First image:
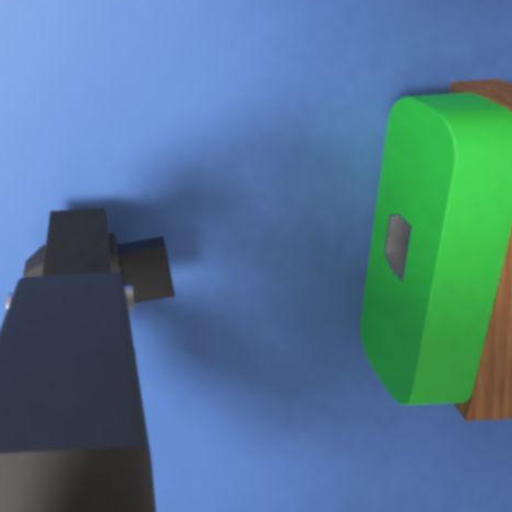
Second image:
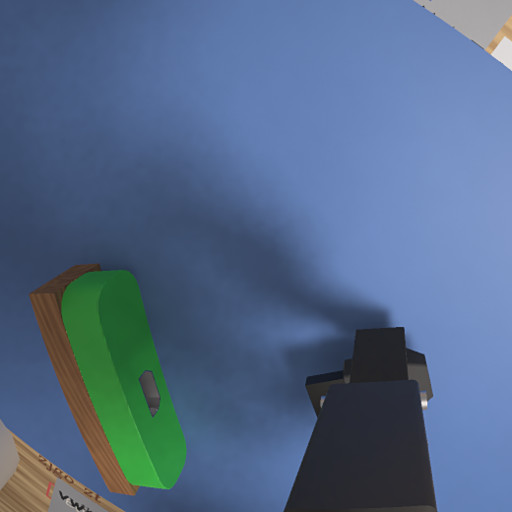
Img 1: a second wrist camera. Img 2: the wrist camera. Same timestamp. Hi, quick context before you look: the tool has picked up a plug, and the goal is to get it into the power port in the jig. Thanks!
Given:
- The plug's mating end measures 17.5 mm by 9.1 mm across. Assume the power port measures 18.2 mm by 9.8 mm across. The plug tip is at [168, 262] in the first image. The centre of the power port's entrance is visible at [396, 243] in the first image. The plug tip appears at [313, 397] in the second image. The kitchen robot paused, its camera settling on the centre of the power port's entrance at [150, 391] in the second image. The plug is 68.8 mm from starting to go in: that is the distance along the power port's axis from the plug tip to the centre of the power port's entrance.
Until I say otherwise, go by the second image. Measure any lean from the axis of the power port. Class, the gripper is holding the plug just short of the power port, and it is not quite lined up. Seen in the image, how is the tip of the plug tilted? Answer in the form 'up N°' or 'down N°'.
down 7.7°
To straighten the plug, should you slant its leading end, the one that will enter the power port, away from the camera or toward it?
toward
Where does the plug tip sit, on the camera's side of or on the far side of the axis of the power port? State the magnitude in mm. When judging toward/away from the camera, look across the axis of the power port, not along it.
camera's side, 2.1 mm
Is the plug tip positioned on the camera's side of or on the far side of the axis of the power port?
camera's side
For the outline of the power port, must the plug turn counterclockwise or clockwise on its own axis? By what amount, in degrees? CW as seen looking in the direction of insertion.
clockwise, 1.5 degrees
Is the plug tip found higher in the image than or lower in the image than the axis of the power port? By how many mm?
lower, 1.4 mm
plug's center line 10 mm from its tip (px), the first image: [135, 268]
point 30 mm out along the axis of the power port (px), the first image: [296, 249]
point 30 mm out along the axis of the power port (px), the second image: [216, 393]
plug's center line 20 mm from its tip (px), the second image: [366, 387]
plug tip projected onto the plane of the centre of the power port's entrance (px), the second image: [148, 394]
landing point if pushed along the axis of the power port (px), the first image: [401, 248]
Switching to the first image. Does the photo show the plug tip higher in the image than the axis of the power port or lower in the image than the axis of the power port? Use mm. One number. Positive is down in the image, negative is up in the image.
1.5
